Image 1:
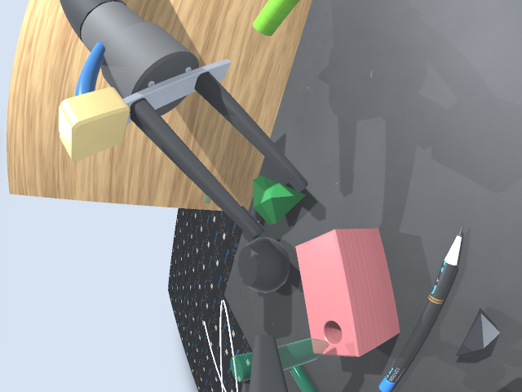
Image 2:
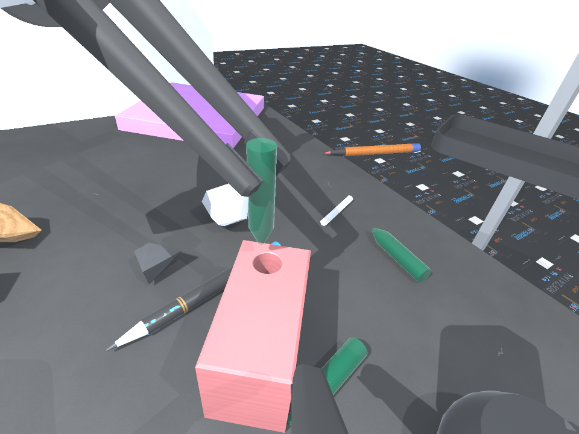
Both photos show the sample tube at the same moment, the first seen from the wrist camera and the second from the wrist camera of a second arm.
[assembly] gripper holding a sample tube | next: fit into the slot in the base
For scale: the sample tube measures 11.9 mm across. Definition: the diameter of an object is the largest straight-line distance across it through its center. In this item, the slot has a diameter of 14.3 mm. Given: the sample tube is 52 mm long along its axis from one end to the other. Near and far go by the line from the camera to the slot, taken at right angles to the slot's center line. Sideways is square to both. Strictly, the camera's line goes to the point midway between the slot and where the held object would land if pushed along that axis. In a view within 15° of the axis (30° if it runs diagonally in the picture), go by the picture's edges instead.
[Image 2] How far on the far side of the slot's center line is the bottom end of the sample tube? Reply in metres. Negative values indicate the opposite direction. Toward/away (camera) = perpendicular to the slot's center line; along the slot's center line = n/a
+0.0045
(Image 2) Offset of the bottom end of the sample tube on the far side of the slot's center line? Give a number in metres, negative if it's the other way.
+0.0045
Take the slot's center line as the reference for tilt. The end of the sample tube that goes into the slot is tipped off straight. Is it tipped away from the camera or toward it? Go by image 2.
away
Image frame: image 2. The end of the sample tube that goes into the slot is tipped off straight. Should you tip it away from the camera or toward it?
toward
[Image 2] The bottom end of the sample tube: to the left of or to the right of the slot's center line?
left
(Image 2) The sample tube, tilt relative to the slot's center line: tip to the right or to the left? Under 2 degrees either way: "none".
none
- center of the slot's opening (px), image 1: [332, 332]
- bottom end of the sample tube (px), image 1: [327, 343]
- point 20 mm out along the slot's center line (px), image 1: [305, 342]
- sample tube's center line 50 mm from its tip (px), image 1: [241, 367]
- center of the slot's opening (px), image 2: [267, 262]
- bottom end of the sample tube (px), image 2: [261, 242]
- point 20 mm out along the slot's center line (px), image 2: [269, 231]
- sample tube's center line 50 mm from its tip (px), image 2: [261, 150]
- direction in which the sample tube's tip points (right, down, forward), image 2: [-0.06, 0.77, 0.64]
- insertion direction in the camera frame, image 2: [-0.08, 0.78, 0.62]
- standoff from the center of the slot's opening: 0.0091 m
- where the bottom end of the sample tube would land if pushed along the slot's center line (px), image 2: [260, 255]
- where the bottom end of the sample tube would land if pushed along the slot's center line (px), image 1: [338, 339]
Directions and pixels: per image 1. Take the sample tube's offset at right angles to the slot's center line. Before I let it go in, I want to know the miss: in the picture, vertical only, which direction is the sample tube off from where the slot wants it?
Down
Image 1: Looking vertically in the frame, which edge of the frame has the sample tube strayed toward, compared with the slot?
The bottom edge
